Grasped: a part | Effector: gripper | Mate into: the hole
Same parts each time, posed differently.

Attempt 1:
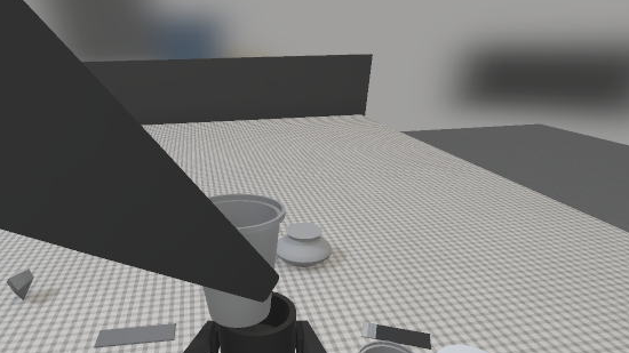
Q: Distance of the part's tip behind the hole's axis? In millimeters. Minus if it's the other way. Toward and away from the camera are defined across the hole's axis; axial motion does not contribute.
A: 1.5
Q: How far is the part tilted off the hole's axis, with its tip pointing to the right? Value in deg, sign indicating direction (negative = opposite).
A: 0
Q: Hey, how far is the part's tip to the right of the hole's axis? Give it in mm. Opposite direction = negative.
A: -6.3
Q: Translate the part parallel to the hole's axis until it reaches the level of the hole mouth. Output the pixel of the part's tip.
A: (239, 309)
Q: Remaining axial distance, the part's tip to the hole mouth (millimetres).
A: 0.2 mm

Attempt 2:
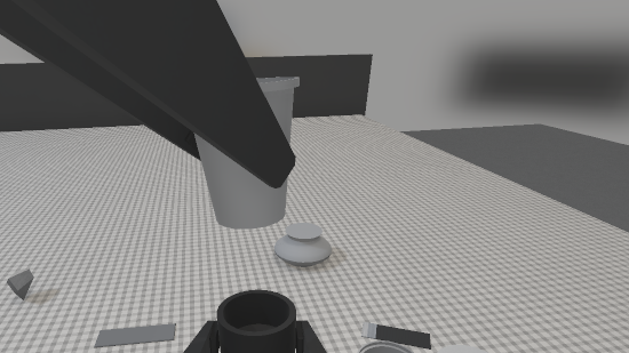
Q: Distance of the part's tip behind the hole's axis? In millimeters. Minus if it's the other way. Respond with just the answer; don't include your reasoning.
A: 2.4
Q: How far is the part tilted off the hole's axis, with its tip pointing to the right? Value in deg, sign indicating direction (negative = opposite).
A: 3
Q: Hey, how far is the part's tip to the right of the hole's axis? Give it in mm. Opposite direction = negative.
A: -0.7
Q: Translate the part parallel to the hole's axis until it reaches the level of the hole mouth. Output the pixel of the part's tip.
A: (254, 307)
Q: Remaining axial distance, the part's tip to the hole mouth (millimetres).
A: 37.2 mm

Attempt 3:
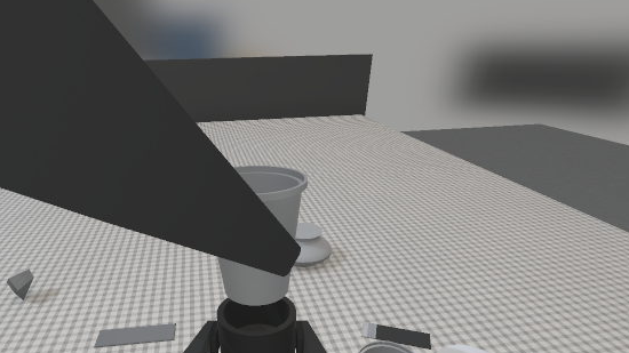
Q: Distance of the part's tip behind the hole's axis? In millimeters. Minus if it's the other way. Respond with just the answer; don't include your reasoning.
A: -0.8
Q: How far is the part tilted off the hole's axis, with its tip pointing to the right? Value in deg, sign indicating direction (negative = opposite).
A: 0
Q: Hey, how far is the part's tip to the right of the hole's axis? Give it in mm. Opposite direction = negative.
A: 0.4
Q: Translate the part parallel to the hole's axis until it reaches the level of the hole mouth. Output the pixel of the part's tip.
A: (257, 311)
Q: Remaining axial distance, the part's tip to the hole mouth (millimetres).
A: 10.7 mm

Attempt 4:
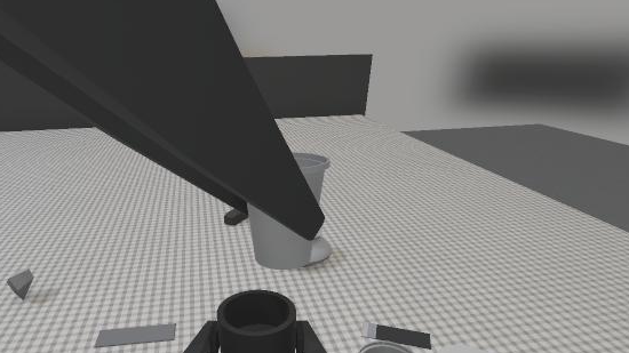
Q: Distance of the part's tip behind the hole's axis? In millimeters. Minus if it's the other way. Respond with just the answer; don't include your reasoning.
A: 23.2
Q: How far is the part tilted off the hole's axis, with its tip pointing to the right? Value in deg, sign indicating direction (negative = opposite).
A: 0
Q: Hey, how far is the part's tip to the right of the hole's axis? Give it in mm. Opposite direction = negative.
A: 10.8
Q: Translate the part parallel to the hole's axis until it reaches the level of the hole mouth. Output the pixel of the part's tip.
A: (282, 279)
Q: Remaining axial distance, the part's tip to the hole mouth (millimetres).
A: 10.7 mm

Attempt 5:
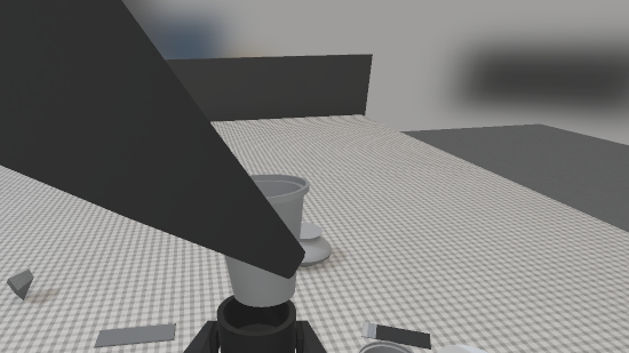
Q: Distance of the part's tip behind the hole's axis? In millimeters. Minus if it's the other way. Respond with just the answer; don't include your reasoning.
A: 2.9
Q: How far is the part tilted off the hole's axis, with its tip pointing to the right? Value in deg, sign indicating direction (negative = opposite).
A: 2
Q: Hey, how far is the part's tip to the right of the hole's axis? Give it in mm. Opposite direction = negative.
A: 3.2
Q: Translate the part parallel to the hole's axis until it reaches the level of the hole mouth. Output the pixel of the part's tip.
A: (264, 306)
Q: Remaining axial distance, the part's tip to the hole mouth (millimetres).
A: 7.0 mm

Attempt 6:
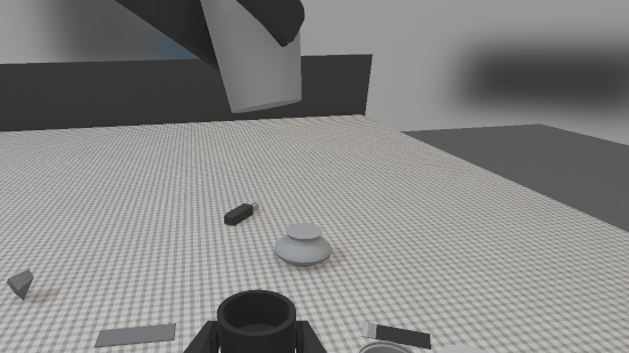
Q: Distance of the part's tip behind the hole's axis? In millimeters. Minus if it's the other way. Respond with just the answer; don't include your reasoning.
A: 18.3
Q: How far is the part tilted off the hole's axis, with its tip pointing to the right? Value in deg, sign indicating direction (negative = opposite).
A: 8
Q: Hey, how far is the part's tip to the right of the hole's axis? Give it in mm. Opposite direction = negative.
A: 5.4
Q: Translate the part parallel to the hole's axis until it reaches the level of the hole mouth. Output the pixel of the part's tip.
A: (269, 285)
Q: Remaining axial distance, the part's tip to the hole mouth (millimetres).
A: 69.0 mm

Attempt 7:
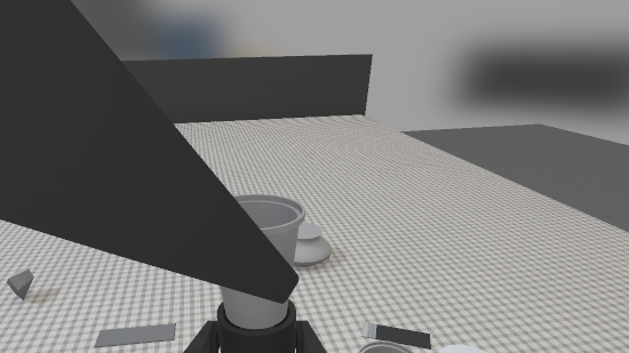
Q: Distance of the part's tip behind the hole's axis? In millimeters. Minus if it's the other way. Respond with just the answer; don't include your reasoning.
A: 0.0
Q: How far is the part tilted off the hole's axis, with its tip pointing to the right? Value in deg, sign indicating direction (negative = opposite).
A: 0
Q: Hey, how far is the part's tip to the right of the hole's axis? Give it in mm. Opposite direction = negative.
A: 0.0
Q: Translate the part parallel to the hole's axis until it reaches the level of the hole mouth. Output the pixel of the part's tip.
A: (256, 310)
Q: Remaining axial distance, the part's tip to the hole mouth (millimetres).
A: 0.2 mm

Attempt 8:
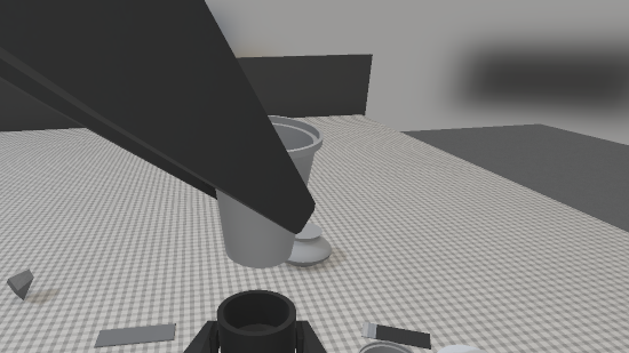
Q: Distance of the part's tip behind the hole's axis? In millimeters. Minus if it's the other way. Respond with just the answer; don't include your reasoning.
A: 1.3
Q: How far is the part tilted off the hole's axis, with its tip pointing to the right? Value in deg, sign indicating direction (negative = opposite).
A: -3
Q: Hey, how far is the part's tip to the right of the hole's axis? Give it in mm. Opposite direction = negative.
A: 1.6
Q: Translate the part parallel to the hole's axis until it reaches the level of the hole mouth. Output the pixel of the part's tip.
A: (260, 308)
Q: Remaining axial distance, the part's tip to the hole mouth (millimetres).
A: 25.4 mm
